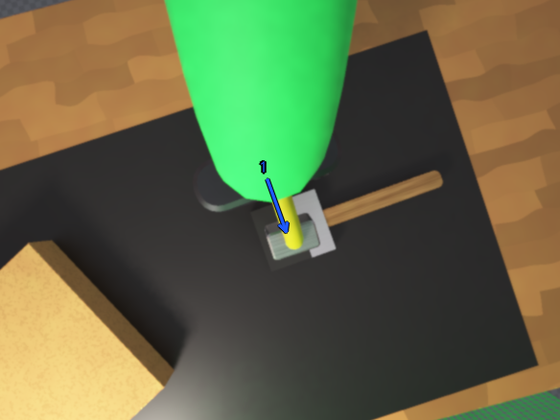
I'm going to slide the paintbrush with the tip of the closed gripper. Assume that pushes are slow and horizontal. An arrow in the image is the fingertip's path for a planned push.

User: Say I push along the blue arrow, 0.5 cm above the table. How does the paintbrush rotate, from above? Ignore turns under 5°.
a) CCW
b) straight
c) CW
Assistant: a
